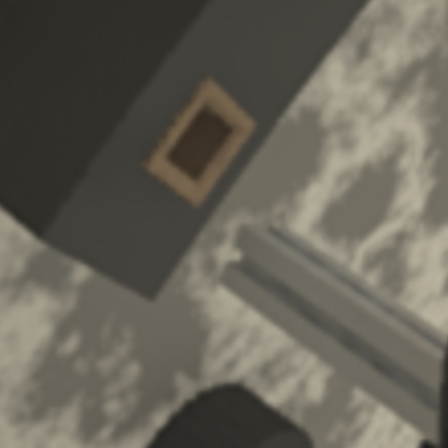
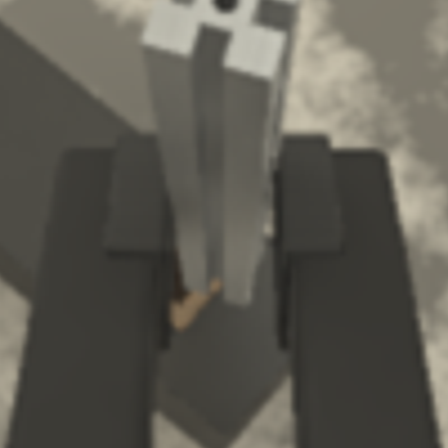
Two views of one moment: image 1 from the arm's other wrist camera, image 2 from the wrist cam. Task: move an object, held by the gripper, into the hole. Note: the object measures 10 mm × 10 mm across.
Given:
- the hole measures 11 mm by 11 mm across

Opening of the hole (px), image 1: [204, 145]
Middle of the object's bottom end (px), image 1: [251, 253]
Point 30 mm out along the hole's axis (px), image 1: [337, 230]
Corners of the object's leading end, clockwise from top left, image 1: [240, 223], [284, 225], [261, 282], [218, 283]
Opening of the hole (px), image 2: [176, 262]
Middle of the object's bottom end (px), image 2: [224, 268]
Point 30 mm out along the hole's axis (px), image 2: [174, 212]
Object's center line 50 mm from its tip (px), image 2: [225, 187]
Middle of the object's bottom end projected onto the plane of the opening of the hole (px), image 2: [221, 296]
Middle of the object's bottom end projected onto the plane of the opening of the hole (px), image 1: [169, 197]
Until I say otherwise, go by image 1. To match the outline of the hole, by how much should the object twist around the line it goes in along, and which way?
Clockwise, 23°.
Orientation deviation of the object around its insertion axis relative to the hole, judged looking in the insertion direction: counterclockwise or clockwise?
counterclockwise
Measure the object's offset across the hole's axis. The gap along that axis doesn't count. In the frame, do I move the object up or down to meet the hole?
up
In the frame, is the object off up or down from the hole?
down
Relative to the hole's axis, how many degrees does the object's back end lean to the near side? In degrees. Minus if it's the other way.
+4
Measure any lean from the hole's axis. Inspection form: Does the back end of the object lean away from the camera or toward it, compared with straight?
The back end leans 4° toward the camera.
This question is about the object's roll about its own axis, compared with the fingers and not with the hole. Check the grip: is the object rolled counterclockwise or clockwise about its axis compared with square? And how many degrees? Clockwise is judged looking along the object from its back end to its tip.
Clockwise, 17°
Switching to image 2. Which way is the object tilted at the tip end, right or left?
Right
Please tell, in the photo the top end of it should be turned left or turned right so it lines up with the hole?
right
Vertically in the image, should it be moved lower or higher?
Higher
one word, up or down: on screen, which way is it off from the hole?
down
